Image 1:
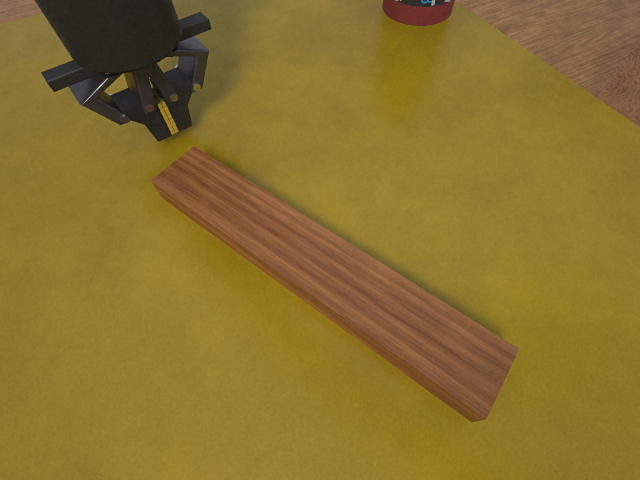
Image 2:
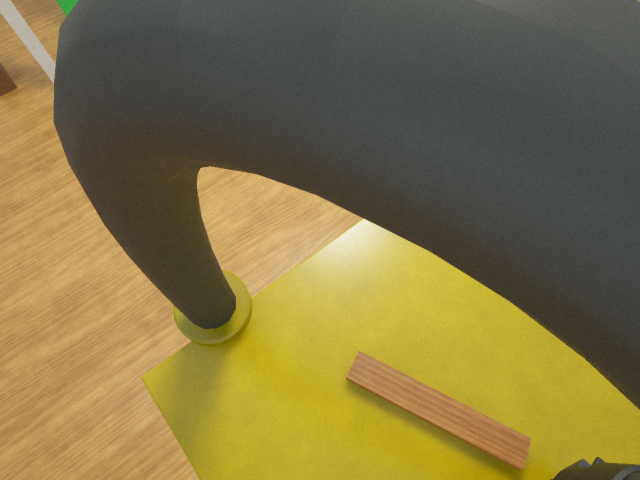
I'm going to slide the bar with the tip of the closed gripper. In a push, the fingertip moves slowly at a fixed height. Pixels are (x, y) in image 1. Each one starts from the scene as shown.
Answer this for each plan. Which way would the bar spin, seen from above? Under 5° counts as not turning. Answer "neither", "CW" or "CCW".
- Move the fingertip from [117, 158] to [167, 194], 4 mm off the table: neither
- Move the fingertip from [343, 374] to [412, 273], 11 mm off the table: CCW
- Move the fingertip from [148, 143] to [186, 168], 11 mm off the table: neither
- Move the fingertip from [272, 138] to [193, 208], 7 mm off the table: CCW
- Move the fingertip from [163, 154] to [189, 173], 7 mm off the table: neither
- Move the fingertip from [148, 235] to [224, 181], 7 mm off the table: CW
